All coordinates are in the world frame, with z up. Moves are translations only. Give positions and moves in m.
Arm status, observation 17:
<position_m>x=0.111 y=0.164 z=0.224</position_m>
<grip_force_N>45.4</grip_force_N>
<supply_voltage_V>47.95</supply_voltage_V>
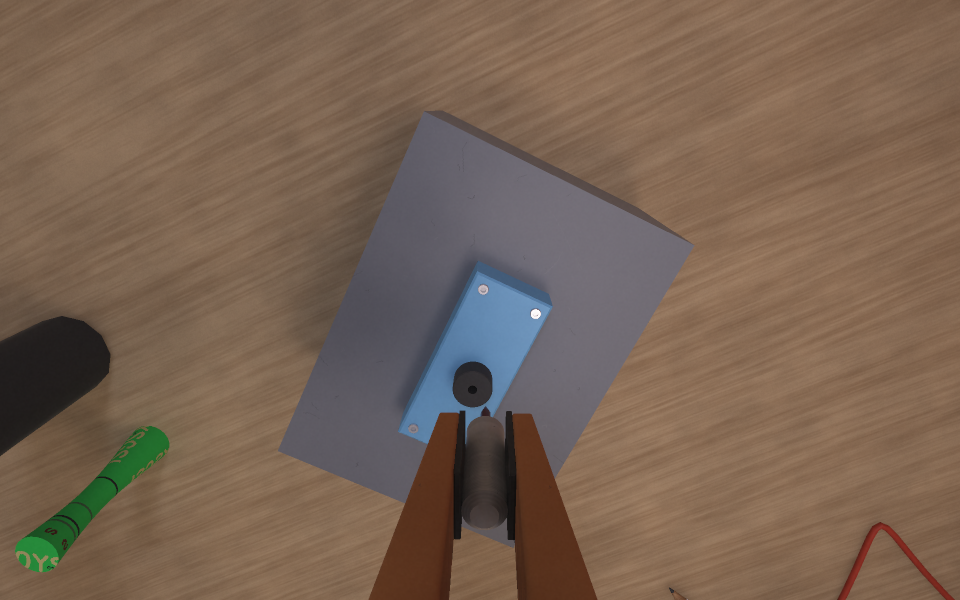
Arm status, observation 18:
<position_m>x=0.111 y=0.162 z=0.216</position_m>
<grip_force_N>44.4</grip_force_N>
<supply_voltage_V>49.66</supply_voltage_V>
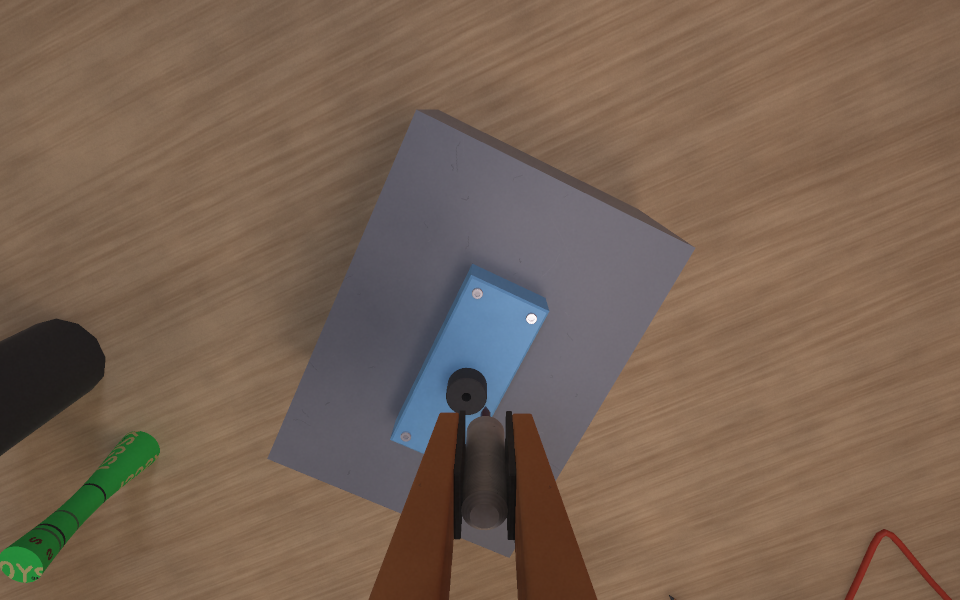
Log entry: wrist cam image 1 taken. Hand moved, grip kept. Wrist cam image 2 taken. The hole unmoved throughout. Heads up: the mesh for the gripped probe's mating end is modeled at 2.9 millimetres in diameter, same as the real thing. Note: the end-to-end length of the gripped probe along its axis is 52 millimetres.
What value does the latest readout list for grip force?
44.4 N
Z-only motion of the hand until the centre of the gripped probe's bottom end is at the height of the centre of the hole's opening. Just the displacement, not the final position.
x=0.000 y=0.000 z=-0.057
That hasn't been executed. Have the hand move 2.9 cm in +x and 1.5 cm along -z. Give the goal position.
x=0.140 y=0.162 z=0.201
